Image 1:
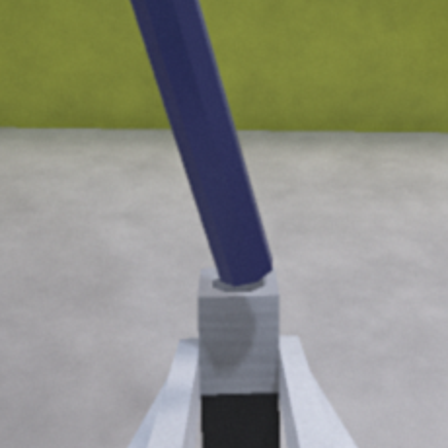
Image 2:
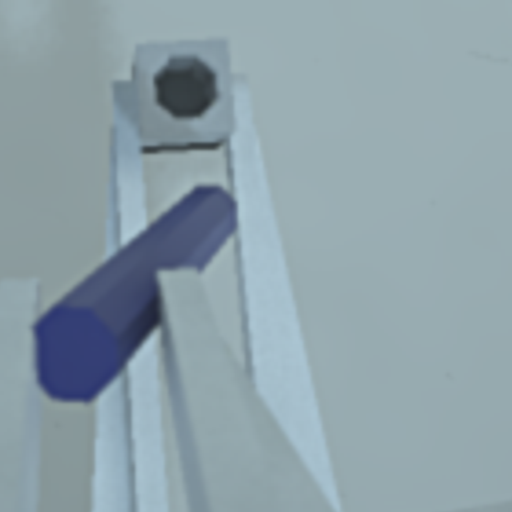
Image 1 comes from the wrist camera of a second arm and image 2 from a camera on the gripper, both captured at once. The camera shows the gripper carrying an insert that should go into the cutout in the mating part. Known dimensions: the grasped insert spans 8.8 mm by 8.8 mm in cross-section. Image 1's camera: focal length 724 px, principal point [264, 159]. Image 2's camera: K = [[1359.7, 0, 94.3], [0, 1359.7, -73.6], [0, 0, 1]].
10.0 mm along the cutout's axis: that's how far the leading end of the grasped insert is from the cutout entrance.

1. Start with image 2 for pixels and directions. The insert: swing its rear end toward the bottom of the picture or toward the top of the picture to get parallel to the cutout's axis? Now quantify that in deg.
up, 10.7 deg
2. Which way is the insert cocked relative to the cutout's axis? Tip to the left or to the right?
right
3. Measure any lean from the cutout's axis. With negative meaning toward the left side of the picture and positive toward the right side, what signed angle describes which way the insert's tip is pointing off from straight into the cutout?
+13.6°
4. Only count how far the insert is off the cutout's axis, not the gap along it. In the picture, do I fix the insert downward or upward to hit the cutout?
Fix it upward in the picture.
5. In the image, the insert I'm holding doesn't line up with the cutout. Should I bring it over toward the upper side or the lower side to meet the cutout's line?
upper
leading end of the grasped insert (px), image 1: [246, 270]
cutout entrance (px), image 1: [238, 281]
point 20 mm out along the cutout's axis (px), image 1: [236, 181]
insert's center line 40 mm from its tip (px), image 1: [176, 38]
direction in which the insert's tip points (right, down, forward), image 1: [0.25, 0.90, 0.37]
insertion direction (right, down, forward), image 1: [0.01, 0.98, 0.20]
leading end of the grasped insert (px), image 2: [209, 213]
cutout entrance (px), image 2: [185, 86]
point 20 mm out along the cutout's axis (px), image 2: [194, 70]
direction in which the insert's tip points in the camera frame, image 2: [0.24, 0.05, 0.97]
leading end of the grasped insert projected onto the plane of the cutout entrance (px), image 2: [204, 215]
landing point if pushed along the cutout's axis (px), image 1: [247, 326]
